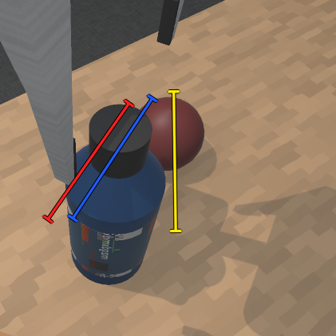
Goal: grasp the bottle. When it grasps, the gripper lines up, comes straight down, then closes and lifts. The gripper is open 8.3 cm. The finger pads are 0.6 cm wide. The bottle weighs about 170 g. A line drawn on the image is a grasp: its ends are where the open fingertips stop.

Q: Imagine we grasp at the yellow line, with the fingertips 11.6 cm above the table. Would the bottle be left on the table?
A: Yes
